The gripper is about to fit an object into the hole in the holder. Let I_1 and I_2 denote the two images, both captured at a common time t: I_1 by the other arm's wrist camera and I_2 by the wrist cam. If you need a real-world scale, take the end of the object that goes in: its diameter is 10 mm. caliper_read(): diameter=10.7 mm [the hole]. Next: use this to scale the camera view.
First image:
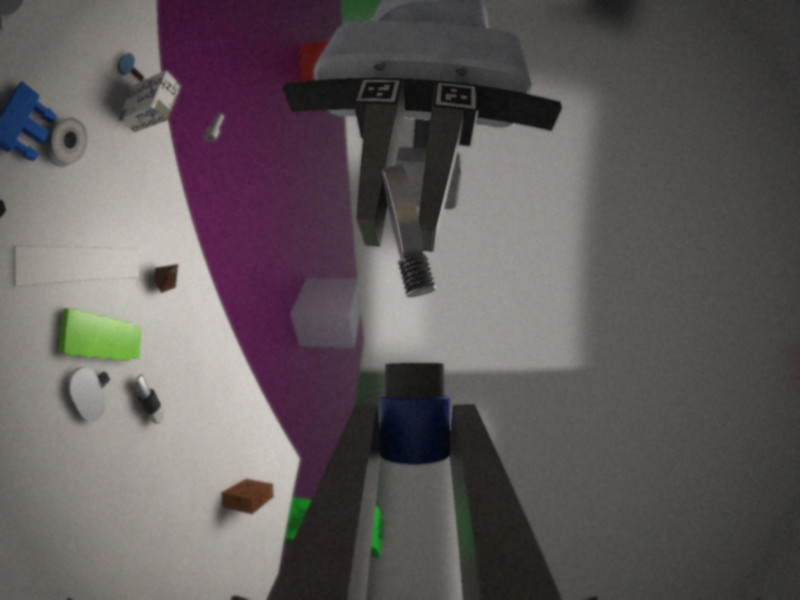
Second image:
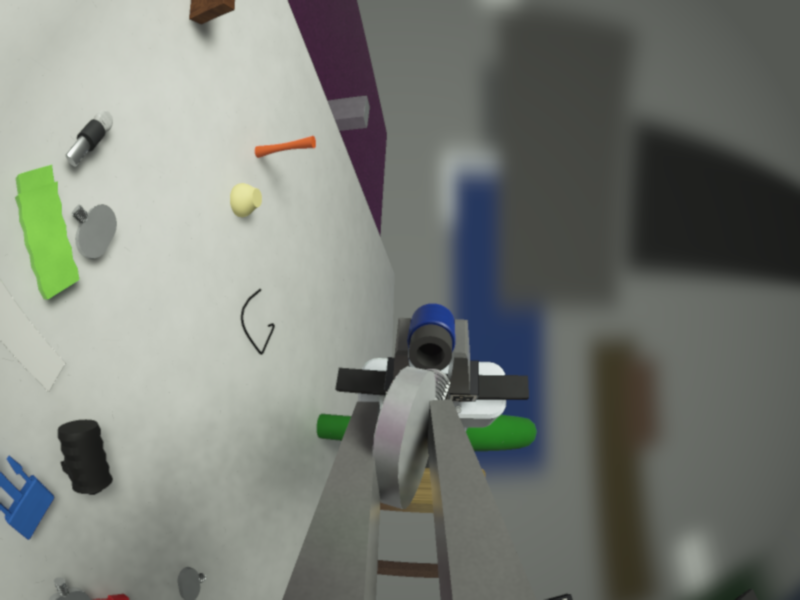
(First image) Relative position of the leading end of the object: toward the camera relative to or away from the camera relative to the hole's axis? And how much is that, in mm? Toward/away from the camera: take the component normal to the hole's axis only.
away, 5.1 mm
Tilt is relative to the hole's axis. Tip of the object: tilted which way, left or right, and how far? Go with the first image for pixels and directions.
13° to the right
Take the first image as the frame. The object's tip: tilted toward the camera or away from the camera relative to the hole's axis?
away
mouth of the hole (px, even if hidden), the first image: (414, 364)
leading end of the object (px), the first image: (421, 293)
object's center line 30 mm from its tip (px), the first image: (398, 207)
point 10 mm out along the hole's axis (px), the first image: (414, 328)
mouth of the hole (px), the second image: (430, 355)
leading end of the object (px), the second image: (434, 380)
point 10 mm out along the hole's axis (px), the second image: (428, 370)
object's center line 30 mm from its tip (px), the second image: (401, 457)
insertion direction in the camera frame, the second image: [0.12, -0.42, 0.90]
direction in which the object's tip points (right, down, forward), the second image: [0.34, -0.47, 0.81]
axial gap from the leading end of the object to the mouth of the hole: 21.9 mm
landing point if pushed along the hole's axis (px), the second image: (436, 343)
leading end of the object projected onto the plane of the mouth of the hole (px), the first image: (422, 364)
